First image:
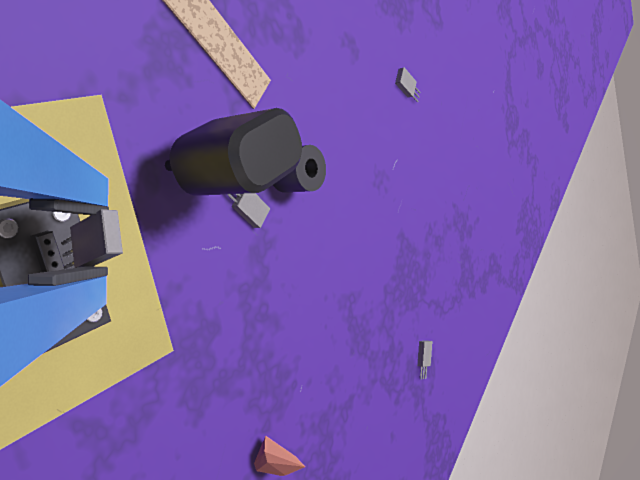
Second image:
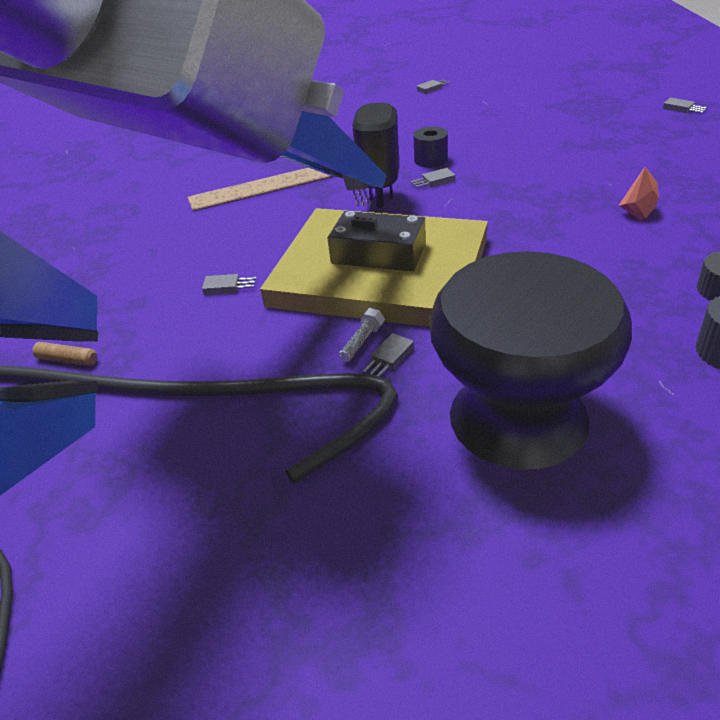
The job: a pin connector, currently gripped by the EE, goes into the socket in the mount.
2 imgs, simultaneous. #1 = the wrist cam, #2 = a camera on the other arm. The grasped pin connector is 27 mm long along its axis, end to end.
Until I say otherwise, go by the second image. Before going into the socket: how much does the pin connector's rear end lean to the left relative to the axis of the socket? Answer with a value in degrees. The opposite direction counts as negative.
+12.3
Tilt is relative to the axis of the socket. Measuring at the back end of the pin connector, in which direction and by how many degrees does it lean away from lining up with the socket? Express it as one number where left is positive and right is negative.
+12.3°
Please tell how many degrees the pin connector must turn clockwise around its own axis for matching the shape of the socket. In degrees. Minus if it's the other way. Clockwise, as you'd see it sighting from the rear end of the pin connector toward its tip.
-18.8
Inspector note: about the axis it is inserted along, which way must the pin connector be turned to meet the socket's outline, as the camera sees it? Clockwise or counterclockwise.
counterclockwise
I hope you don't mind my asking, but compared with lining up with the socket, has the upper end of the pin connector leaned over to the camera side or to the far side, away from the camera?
Far side
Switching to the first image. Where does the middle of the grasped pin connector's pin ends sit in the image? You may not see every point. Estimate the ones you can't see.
(64,255)
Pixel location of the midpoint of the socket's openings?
(51,253)
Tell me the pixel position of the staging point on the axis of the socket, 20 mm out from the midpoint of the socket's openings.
(84,256)
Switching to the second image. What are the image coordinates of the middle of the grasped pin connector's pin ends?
(364,205)
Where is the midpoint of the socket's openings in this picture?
(363,218)
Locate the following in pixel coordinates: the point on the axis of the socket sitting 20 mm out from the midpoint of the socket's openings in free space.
(360,181)
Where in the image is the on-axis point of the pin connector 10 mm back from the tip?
(358,186)
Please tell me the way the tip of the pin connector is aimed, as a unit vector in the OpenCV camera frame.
[0.30, 0.81, 0.50]
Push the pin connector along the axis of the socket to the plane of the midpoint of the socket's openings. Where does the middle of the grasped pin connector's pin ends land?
(365,218)
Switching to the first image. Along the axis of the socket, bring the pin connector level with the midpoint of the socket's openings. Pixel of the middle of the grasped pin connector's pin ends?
(53,254)
